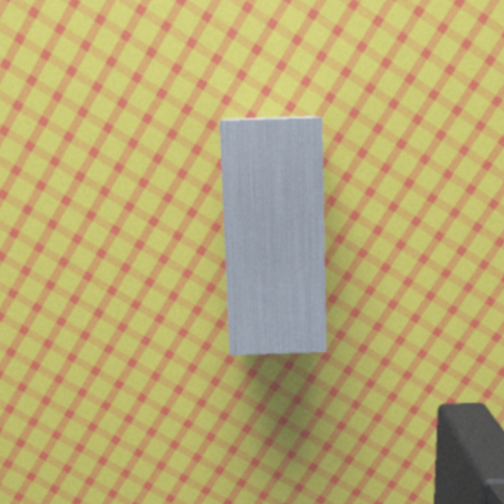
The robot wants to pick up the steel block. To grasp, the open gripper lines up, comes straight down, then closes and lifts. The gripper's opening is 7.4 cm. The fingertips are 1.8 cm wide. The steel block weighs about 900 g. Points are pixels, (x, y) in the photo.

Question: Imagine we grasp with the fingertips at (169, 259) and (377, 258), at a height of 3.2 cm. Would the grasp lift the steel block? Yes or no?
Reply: Yes
